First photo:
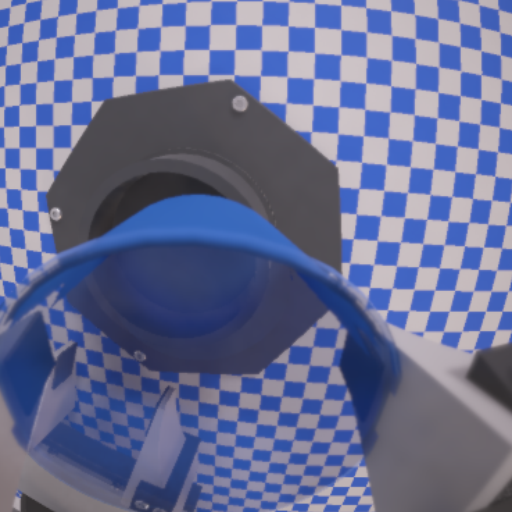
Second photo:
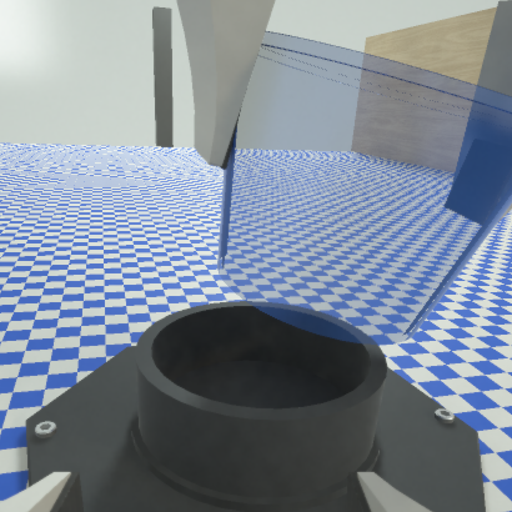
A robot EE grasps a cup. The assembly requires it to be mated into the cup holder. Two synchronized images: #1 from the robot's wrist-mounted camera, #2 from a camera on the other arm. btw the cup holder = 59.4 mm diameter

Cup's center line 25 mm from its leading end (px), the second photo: (349, 198)
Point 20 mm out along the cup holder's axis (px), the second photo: (265, 277)
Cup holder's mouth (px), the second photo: (260, 346)
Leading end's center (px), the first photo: (198, 287)
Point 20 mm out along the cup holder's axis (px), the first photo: (145, 284)

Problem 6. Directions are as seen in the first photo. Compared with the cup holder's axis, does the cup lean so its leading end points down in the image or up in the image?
Up
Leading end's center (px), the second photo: (316, 289)
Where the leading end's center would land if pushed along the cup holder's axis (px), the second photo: (310, 343)
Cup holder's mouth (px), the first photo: (166, 261)
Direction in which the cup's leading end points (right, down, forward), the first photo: [0.00, -0.30, 0.95]

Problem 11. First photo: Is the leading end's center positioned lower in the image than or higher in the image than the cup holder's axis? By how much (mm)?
1.1 mm lower

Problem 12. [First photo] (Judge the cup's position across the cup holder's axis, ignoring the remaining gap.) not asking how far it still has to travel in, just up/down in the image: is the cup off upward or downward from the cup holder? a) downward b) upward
a
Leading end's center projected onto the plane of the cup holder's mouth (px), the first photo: (209, 267)
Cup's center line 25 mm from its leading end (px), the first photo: (194, 342)

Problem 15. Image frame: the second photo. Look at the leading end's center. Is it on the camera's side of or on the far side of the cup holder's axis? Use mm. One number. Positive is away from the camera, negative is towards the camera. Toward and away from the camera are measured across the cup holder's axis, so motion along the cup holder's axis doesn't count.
4.9

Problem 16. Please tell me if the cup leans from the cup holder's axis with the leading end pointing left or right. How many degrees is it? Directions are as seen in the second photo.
12° left

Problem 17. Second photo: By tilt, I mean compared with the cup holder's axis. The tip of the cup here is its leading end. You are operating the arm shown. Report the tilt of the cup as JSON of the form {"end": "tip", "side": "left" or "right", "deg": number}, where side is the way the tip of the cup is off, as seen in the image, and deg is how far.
{"end": "tip", "side": "left", "deg": 12}
